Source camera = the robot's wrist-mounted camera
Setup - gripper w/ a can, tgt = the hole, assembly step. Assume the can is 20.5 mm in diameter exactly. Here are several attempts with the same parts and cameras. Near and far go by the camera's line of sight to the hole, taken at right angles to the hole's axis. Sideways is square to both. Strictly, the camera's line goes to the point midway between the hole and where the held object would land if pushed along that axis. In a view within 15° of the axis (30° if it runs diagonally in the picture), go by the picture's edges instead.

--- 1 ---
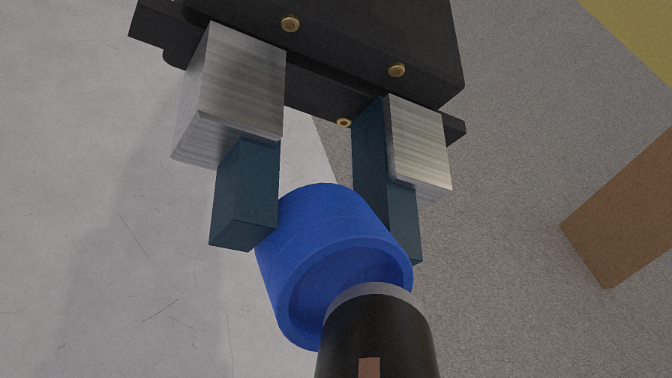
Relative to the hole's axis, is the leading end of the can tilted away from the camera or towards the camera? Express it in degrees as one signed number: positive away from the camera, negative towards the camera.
20
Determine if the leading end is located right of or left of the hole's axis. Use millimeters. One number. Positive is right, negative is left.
2.5

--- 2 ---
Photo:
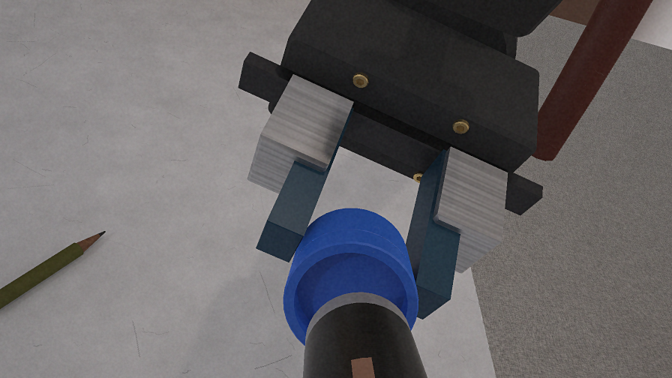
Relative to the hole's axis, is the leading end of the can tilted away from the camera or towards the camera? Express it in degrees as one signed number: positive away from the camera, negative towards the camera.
3
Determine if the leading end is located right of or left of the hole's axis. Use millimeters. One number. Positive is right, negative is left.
1.6

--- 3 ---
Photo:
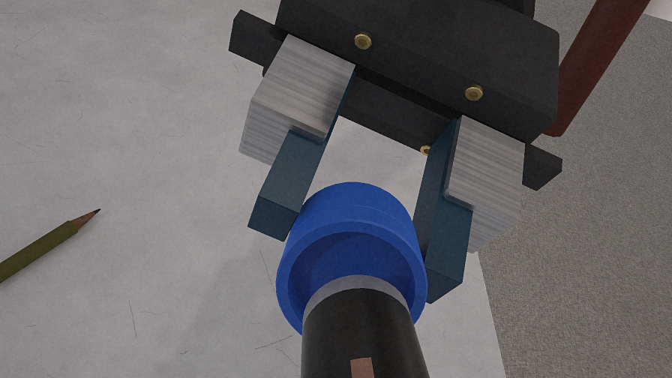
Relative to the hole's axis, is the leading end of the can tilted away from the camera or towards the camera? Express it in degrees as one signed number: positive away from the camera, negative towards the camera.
-3
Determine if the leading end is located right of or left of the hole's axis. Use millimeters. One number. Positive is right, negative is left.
1.0

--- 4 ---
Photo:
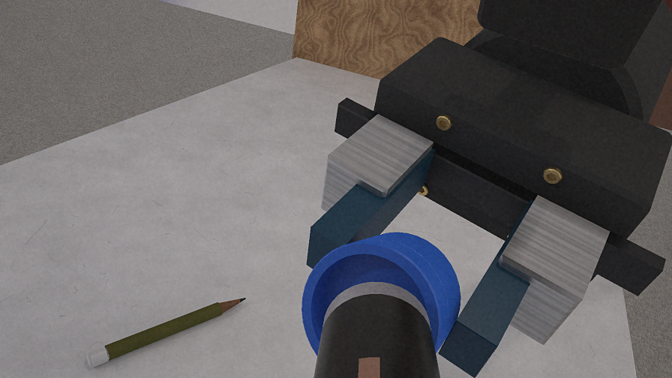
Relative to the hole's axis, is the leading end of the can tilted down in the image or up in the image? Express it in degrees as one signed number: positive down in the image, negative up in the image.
-17
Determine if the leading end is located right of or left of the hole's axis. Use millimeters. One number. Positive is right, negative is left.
3.6

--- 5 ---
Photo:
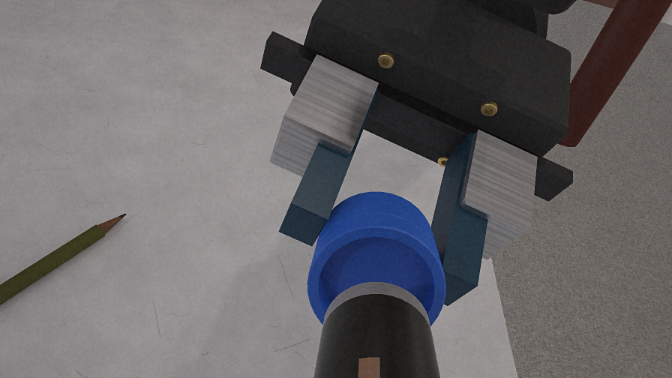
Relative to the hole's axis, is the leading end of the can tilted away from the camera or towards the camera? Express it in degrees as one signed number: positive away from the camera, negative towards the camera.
0
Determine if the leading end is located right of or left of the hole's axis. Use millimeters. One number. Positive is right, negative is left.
0.0

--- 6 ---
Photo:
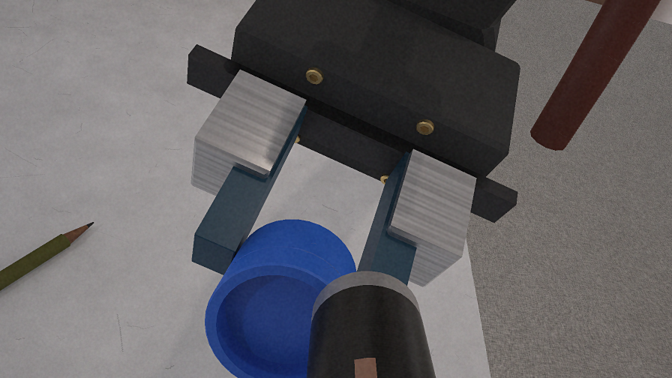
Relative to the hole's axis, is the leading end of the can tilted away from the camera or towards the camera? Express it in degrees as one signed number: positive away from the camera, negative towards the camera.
-5
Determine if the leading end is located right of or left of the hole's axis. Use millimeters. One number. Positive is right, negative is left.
16.3

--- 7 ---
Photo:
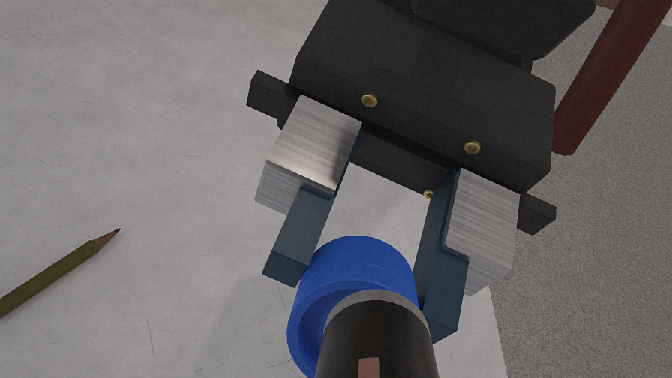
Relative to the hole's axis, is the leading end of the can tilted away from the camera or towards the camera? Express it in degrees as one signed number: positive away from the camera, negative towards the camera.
4
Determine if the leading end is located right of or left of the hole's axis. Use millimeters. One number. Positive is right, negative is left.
4.5
